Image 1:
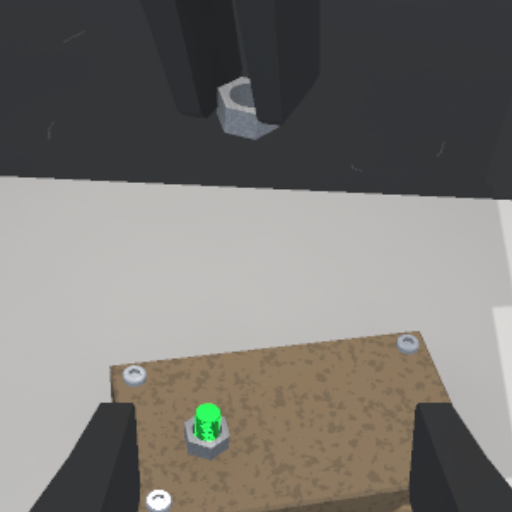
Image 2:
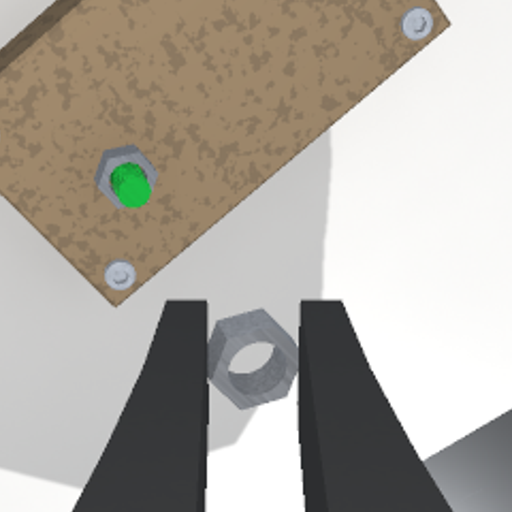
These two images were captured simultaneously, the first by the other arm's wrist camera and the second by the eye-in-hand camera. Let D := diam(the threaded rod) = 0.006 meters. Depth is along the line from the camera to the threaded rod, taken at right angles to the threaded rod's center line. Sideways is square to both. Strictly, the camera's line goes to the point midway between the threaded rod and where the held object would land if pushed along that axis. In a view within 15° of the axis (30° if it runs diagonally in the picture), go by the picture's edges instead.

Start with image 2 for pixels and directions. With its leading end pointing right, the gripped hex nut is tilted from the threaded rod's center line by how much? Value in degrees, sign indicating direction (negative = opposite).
0
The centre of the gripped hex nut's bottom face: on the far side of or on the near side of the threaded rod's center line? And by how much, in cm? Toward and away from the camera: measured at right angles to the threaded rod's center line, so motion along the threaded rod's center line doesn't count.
0.70 cm to the near side
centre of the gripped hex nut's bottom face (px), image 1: [247, 121]
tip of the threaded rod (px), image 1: [208, 412]
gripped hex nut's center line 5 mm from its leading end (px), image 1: [249, 95]
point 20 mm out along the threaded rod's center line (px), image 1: [212, 353]
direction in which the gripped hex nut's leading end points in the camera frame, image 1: [-0.08, 0.62, 0.78]
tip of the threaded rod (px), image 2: [134, 193]
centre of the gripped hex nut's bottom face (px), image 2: [245, 348]
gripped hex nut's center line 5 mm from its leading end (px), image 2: [257, 368]
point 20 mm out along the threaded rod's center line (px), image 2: [157, 237]
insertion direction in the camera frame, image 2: [-0.25, -0.43, 0.86]
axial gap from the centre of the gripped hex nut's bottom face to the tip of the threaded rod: 7.24 cm
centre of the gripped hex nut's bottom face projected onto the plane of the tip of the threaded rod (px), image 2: [134, 150]
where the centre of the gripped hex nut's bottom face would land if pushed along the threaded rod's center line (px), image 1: [224, 389]
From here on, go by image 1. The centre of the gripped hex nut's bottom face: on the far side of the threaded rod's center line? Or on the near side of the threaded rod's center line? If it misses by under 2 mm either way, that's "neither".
far side
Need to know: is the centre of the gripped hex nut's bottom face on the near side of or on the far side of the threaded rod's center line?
far side
